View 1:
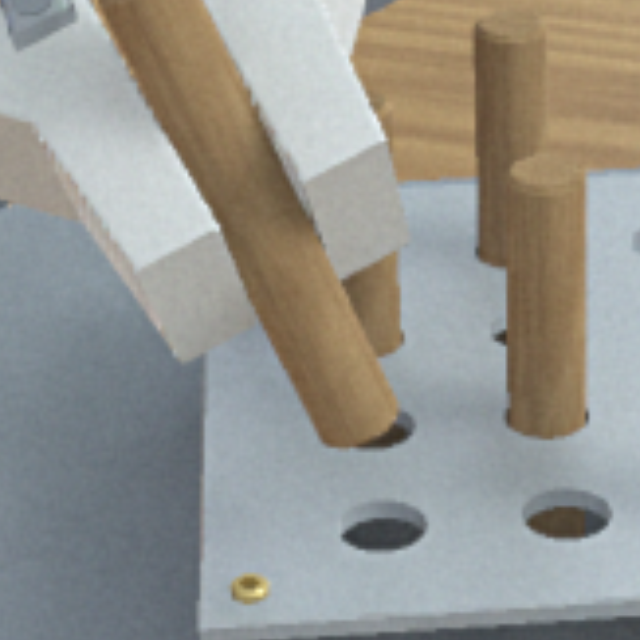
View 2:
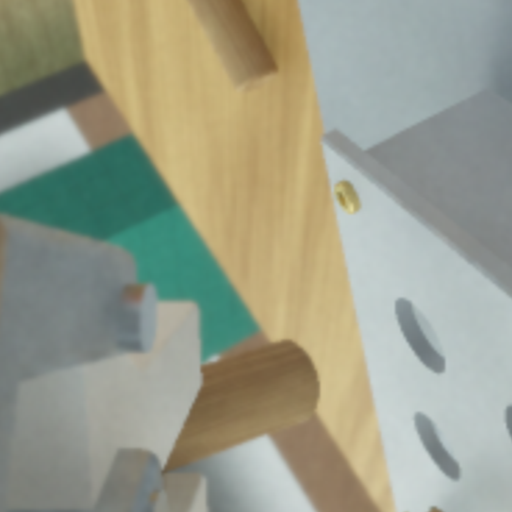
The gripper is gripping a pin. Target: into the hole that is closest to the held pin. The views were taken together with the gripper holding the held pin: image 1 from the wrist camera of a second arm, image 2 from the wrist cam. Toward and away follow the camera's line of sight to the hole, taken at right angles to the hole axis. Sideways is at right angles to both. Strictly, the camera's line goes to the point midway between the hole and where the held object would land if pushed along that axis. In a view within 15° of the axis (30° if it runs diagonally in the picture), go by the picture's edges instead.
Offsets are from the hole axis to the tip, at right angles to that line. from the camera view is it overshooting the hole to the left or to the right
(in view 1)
to the left
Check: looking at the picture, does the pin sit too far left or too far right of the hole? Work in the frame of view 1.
Too far left
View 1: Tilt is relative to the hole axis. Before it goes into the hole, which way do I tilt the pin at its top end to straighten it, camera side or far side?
Camera side
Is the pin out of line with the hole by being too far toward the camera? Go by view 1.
Yes
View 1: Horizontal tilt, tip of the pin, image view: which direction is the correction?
Left
